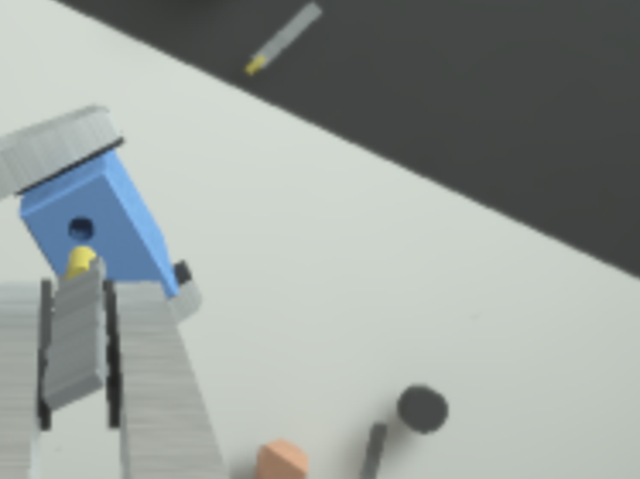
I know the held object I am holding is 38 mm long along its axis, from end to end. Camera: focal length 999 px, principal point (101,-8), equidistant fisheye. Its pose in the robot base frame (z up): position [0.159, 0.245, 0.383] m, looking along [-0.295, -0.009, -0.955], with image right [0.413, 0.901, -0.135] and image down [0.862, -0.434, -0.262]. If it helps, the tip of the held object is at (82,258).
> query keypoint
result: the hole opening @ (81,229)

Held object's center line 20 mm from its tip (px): (78,319)
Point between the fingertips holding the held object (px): (78,300)
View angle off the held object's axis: 19.5 deg
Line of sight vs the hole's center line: 17.9 deg
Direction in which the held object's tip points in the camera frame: [0.00, -0.07, 1.00]
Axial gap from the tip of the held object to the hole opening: 0.014 m
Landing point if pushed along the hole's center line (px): (81,225)
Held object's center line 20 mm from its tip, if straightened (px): (83,319)
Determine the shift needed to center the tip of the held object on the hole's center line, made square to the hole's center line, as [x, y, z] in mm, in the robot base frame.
[0.6, -0.3, -0.2]
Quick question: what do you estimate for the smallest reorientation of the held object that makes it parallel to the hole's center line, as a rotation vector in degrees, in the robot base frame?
[-1, 1, 1]
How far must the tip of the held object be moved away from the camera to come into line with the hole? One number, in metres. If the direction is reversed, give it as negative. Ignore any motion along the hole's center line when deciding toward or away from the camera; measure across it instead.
0.001
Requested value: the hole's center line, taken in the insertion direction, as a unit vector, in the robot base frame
[-0.37, 0.00, -0.93]
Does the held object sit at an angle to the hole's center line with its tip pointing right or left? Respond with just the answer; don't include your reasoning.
Right
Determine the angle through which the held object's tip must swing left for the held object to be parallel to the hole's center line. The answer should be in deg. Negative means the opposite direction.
1.6
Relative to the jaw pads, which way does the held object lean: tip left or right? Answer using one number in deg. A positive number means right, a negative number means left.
1.6
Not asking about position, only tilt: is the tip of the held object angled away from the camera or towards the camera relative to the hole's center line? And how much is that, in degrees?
Away, 0.1 deg
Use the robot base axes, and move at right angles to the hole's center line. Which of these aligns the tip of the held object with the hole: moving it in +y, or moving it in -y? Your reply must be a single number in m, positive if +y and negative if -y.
0.000
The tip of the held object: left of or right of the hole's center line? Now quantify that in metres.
0.000 m
